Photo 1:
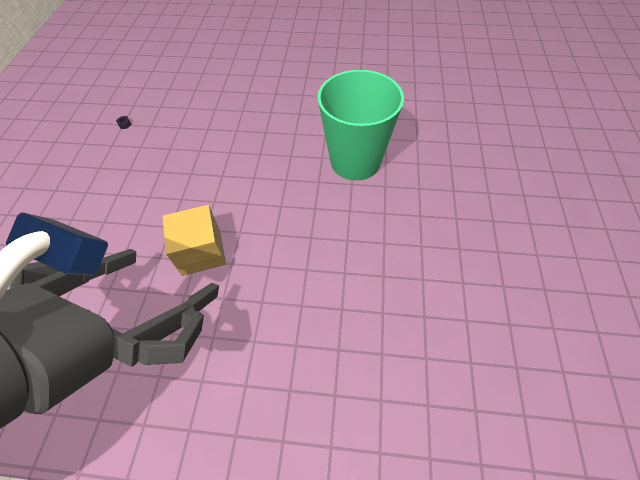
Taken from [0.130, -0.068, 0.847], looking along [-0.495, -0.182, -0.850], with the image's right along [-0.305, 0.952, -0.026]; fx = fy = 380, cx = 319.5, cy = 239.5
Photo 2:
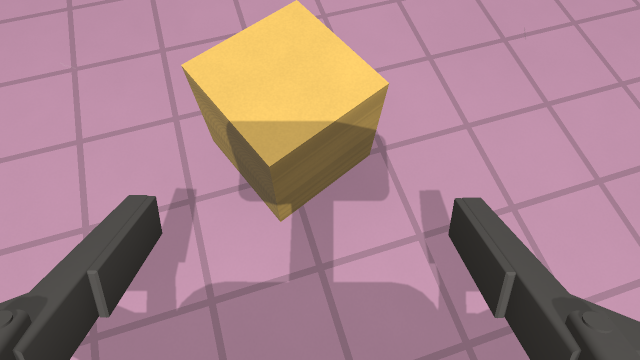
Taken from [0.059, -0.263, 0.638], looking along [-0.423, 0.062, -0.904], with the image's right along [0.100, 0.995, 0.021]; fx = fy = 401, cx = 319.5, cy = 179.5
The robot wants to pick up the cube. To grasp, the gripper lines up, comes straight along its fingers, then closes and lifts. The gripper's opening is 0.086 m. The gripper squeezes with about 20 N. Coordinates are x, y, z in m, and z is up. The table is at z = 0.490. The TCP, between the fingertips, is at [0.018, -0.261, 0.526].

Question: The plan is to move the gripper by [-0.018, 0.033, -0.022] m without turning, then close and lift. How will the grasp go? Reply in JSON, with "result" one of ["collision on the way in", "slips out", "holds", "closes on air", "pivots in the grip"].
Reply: {"result": "collision on the way in"}

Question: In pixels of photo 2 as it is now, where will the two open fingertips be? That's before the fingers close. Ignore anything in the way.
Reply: [274, 181] and [507, 183]
